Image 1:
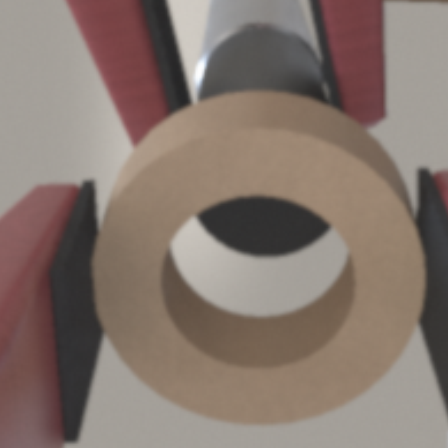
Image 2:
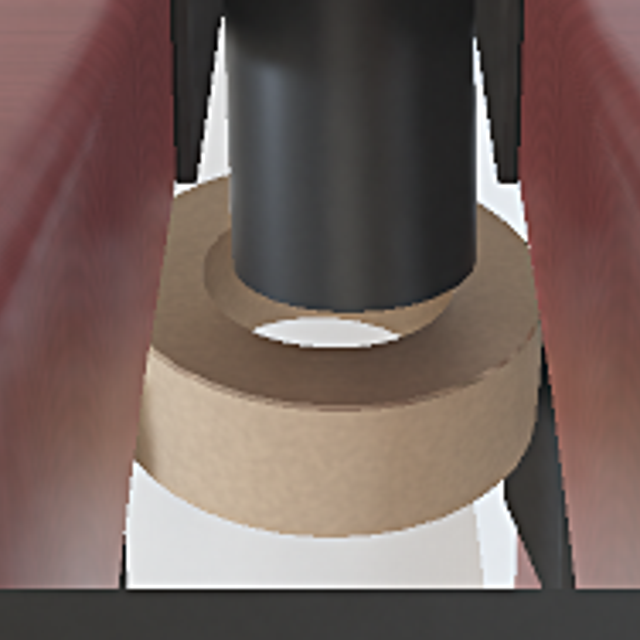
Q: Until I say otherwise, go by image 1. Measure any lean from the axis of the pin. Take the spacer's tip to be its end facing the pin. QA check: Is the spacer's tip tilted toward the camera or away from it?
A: The tip is tilted 8° toward the camera.
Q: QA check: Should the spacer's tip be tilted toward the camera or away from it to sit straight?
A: The tip should be tilted 8° away from the camera.
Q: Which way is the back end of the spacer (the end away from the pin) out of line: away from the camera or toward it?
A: Away from the camera
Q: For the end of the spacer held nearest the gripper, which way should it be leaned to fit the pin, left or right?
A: right
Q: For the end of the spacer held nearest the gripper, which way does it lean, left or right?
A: left
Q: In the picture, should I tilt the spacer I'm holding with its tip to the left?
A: Yes
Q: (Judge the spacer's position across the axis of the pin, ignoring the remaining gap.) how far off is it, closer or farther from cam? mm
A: farther, 5.5 mm
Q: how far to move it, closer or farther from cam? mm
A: closer, 5.5 mm
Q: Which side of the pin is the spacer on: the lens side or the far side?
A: the far side
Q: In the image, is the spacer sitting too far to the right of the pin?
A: No
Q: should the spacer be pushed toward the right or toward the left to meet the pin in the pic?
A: toward the right
